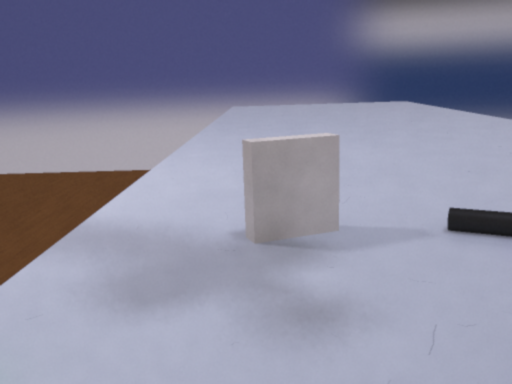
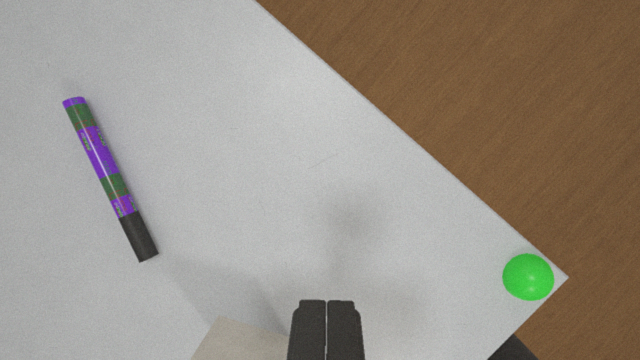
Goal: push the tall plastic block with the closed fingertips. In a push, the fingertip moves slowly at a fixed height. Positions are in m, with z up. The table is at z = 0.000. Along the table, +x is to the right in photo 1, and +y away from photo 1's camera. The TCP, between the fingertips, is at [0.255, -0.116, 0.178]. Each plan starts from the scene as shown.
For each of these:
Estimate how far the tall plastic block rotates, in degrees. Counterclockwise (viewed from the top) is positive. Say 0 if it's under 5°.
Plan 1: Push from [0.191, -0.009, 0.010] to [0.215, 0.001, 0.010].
0
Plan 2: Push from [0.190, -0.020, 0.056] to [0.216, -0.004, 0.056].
0
